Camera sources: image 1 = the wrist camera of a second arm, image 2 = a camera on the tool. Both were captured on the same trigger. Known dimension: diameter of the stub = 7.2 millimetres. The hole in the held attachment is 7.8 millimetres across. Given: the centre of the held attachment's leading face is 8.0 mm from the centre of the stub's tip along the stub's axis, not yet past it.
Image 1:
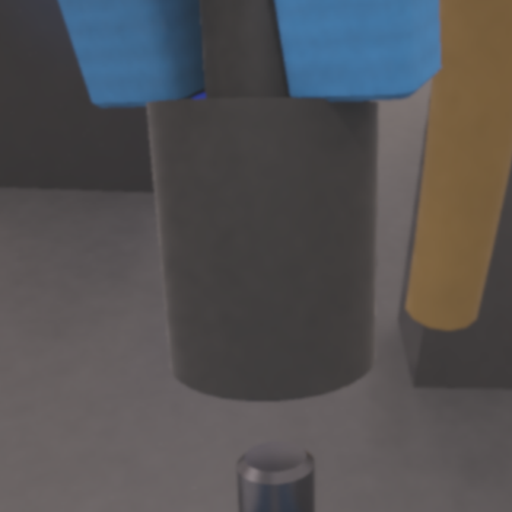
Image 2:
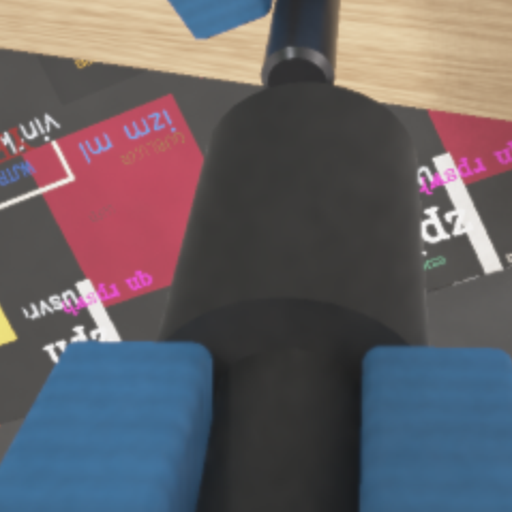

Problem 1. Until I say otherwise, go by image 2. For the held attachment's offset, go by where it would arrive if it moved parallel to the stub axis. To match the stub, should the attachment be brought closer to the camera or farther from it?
Closer

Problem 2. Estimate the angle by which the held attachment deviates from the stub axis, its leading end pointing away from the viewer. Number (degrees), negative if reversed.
1

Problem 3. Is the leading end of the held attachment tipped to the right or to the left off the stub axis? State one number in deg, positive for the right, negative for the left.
0
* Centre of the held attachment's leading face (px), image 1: (274, 360)
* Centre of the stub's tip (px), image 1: (275, 455)
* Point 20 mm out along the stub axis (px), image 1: (269, 241)
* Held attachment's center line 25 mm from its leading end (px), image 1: (264, 80)
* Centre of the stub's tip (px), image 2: (297, 81)
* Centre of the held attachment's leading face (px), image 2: (312, 166)
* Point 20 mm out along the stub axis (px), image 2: (275, 238)
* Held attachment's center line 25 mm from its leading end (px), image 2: (287, 423)
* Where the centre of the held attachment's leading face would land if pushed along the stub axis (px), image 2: (317, 111)
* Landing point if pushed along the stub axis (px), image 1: (276, 435)

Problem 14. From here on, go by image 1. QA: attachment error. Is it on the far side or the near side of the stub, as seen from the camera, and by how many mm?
Far side, 4.0 mm
